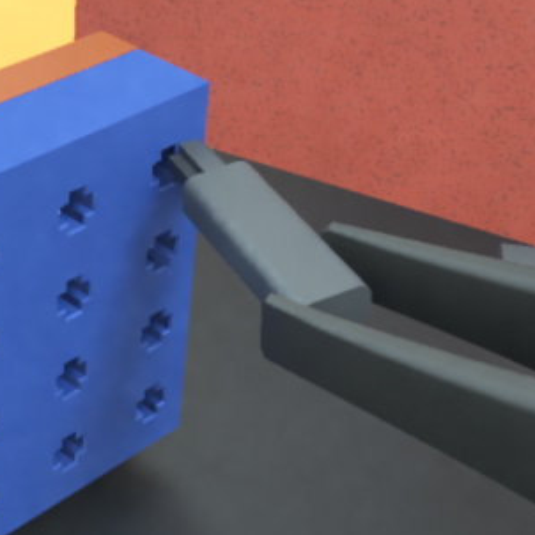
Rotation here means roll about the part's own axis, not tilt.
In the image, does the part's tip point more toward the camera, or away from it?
Away
